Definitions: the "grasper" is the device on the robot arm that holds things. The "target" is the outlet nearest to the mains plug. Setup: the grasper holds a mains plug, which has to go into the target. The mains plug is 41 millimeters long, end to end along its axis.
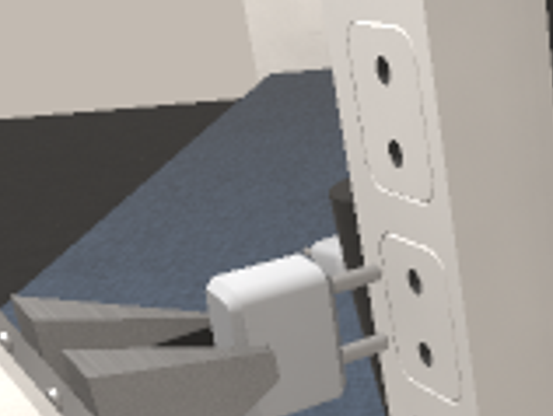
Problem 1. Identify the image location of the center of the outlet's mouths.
(420, 318)

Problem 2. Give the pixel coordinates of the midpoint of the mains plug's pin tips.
(382, 306)

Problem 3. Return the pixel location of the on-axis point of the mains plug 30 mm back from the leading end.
(271, 341)

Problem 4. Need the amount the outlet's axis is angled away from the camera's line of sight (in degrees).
64°

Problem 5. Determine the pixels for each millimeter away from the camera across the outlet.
1.8

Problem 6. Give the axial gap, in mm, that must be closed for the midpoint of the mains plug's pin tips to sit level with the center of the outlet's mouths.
4 mm

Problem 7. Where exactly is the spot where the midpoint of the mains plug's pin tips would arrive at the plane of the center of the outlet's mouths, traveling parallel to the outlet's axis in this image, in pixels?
(395, 302)

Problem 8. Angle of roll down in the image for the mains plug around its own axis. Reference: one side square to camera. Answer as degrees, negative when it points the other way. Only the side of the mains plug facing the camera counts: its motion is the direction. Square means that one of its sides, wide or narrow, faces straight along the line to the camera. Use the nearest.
27

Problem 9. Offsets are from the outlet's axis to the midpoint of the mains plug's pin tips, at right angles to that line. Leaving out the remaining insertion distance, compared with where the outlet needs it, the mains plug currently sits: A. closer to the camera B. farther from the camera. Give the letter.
B

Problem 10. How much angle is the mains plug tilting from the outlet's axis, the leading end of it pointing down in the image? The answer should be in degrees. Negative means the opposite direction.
0
